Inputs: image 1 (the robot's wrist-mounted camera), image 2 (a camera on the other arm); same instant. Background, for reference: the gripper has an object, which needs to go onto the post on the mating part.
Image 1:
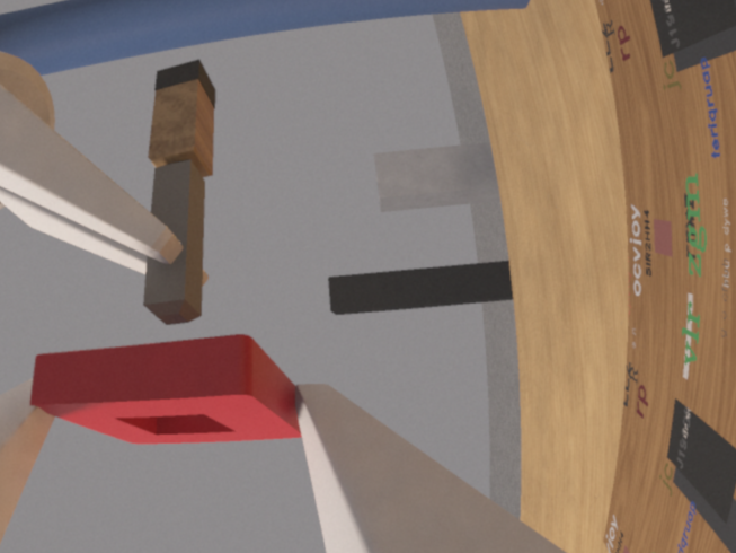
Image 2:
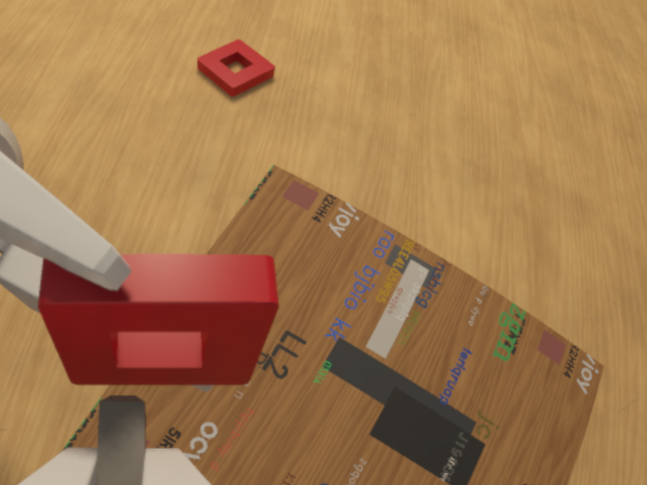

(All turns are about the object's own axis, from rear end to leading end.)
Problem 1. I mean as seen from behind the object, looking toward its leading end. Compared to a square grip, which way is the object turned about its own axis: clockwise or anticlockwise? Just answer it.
anticlockwise

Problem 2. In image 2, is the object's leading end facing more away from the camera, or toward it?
toward
